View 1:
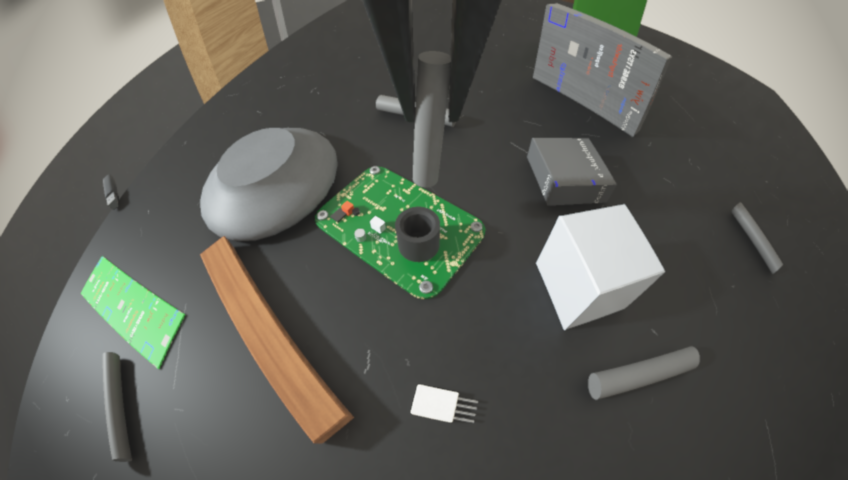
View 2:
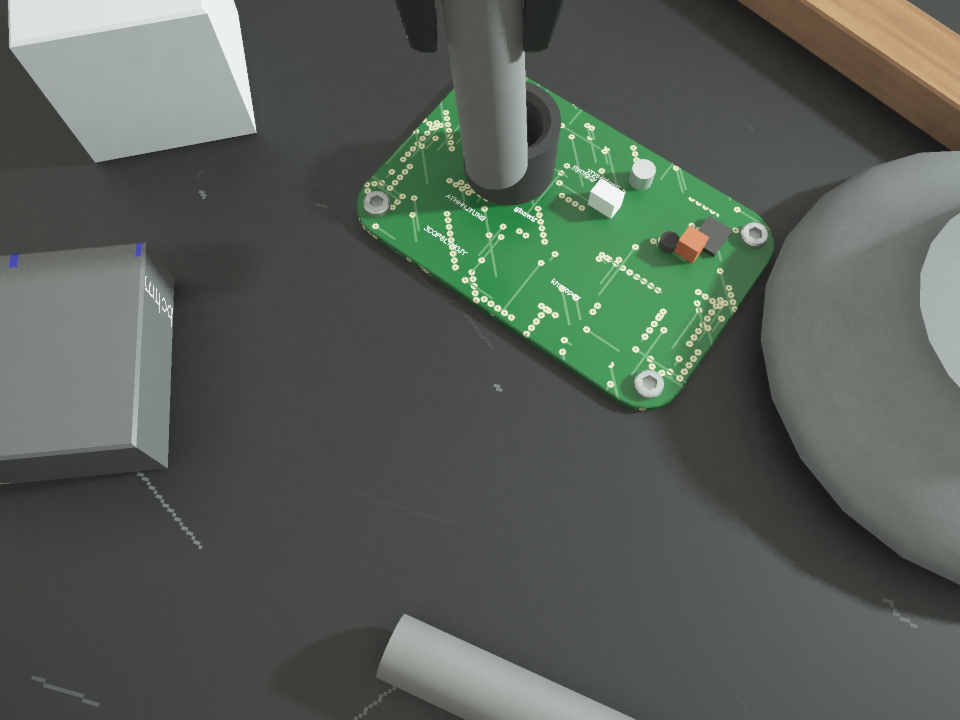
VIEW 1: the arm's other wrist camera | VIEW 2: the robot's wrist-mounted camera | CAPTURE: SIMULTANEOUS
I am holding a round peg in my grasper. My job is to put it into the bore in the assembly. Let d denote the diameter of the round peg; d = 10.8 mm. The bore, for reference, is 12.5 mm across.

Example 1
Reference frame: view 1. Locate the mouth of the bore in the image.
(417, 223)

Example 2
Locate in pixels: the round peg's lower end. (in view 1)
(425, 178)

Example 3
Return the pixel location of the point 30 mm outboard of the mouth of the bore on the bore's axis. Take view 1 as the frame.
(414, 171)

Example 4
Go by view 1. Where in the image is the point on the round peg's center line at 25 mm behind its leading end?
(429, 131)

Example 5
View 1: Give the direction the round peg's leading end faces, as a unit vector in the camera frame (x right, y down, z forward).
[-0.07, 0.56, 0.82]

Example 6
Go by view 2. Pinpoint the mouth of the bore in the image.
(511, 119)

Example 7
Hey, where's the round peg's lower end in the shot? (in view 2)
(496, 163)

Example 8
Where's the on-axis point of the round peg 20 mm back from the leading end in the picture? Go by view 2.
(489, 85)

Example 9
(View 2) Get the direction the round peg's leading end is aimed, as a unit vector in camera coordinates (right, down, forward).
[0.07, 0.37, 0.93]

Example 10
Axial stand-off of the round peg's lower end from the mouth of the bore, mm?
10.2 mm

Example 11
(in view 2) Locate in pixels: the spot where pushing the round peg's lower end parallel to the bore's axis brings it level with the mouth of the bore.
(495, 195)

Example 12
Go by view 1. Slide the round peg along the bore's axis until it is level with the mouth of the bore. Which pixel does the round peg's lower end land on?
(425, 194)

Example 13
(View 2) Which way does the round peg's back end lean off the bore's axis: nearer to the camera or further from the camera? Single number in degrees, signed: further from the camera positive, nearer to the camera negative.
0

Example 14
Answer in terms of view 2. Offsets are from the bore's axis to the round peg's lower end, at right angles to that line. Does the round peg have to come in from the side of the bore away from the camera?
No

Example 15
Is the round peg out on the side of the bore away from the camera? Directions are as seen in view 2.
No

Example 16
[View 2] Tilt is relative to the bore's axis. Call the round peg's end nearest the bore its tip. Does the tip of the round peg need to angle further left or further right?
Further left

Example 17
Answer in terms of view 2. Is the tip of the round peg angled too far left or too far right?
Too far right

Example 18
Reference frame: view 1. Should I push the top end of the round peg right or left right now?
Left

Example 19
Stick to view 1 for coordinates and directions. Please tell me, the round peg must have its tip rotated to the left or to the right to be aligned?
To the right.
